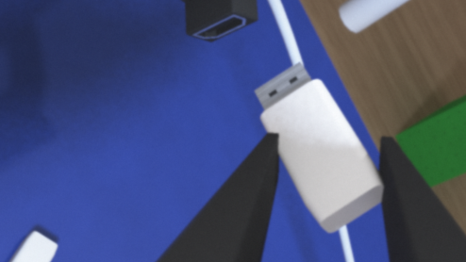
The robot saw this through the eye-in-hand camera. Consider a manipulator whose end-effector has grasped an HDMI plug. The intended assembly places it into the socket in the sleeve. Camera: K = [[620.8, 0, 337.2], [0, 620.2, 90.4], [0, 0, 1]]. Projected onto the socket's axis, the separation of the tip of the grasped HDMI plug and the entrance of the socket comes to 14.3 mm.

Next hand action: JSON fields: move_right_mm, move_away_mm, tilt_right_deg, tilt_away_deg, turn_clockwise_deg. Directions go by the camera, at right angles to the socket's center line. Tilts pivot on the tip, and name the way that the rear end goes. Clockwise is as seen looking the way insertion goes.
{"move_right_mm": -14.0, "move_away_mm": -3.1, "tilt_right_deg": -18, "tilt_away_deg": 24, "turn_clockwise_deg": -24}

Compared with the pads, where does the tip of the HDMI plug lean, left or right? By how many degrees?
Left, 27 degrees
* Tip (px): [280, 79]
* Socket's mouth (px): [221, 28]
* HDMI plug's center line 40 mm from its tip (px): [349, 199]
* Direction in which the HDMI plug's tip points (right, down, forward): [-0.44, -0.68, 0.58]
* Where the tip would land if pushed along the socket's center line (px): [275, 29]
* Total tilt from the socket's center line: 30 degrees
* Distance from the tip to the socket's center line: 14.4 mm
